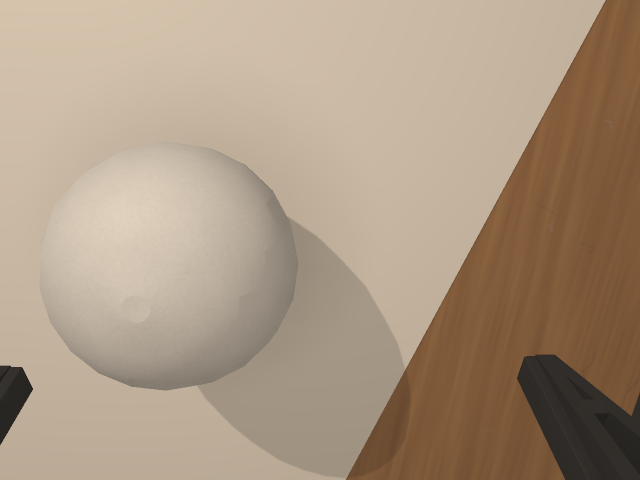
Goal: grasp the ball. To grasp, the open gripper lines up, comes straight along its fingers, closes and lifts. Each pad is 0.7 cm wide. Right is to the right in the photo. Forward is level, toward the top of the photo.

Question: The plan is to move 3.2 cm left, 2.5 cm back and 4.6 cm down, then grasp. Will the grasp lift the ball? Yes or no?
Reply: No

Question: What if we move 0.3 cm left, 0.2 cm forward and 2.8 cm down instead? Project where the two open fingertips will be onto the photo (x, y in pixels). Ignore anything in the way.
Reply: (76, 314) and (459, 307)

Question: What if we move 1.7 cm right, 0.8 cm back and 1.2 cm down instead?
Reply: (139, 381) and (564, 372)
